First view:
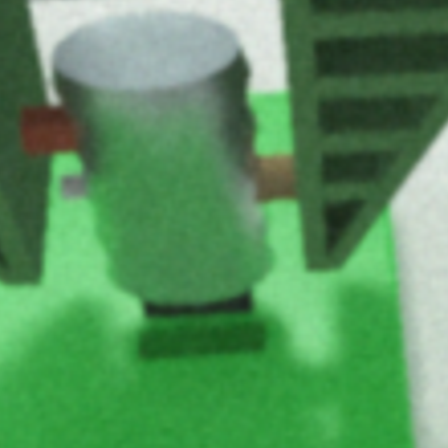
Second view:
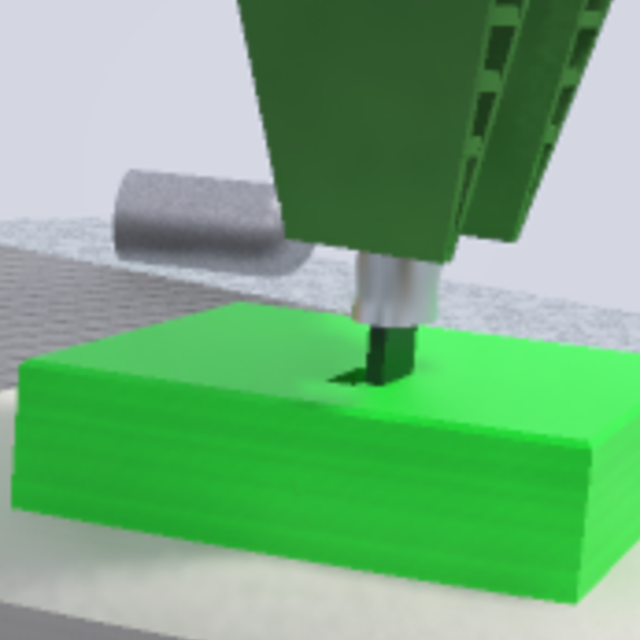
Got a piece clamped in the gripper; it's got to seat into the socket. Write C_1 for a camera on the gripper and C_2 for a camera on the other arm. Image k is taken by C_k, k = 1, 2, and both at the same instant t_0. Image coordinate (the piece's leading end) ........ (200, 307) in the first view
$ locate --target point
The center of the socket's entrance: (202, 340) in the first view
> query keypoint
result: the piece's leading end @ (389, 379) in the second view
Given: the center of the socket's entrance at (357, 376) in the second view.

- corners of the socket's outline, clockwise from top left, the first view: (138, 329), (266, 319), (267, 350), (137, 360)
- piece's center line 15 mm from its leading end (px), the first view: (174, 187)
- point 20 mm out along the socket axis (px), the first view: (167, 176)
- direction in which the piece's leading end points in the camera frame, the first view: [0.03, 0.55, 0.83]
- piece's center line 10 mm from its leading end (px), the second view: (398, 271)
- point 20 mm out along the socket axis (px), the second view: (375, 161)
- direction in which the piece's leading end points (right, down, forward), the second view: [-0.08, 0.99, 0.08]
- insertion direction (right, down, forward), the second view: [-0.08, 0.99, 0.08]
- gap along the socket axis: 0 mm
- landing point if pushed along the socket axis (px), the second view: (389, 380)
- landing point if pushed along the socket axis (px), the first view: (200, 307)
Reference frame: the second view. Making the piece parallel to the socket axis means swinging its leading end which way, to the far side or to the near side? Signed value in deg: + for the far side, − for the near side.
0
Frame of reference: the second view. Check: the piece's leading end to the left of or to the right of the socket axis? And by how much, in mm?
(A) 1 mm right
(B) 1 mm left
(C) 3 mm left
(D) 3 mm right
D
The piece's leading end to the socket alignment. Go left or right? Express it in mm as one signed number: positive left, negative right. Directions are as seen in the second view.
3
